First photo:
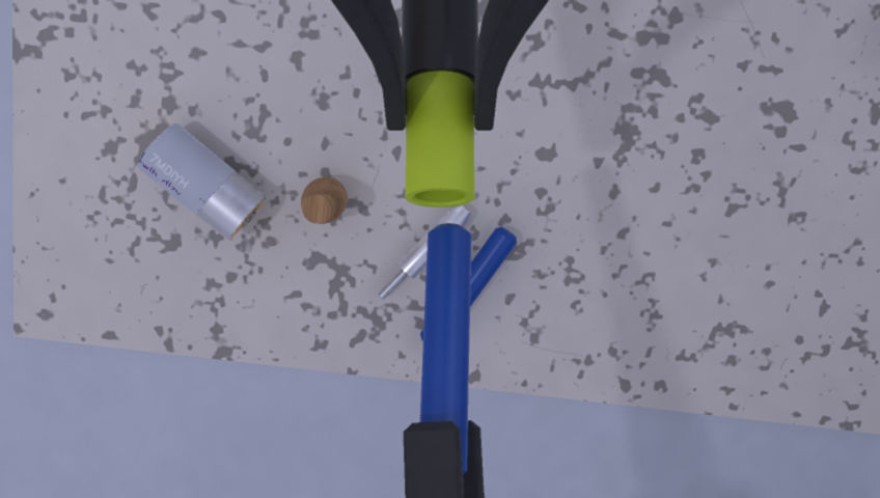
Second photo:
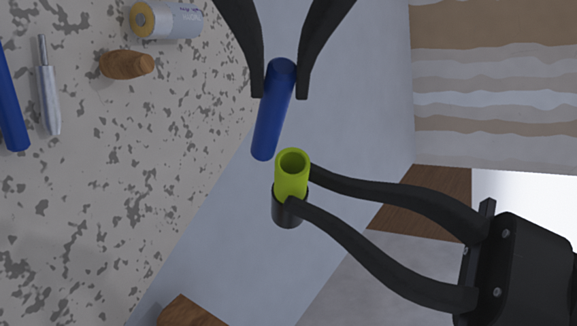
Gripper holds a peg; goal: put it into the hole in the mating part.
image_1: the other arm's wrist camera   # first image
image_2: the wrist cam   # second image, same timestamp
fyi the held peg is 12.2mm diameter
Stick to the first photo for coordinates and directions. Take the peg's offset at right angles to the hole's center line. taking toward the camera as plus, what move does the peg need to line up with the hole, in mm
+15.3 mm
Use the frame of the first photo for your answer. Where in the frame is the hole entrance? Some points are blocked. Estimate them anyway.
(439, 198)
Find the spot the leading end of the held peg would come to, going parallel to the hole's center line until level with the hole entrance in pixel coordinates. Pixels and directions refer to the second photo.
(262, 157)
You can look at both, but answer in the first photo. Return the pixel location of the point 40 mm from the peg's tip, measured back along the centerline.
(445, 372)
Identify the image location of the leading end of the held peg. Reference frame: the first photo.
(449, 228)
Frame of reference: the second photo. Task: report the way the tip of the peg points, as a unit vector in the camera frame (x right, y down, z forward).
[-0.17, 0.48, 0.86]
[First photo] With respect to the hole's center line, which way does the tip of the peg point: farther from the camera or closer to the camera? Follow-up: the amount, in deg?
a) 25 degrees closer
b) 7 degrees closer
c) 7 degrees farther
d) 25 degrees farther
c
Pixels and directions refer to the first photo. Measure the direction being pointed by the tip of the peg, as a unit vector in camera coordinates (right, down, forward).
[0.03, -0.94, 0.34]
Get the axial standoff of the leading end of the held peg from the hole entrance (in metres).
0.0043 m
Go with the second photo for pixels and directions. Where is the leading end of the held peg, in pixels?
(262, 152)
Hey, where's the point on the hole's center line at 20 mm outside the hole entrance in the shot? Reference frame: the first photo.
(439, 274)
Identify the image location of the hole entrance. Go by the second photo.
(292, 162)
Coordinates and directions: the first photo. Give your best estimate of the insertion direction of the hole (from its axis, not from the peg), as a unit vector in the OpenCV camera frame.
[0.00, -0.98, 0.21]
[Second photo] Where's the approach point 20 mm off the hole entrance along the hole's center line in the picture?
(294, 140)
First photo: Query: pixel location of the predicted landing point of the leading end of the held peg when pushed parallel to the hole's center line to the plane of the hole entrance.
(449, 213)
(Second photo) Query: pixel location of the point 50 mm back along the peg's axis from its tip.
(277, 91)
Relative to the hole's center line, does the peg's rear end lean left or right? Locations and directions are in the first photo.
Left
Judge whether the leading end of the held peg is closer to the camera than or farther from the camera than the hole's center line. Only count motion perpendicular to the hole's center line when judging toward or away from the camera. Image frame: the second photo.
Farther
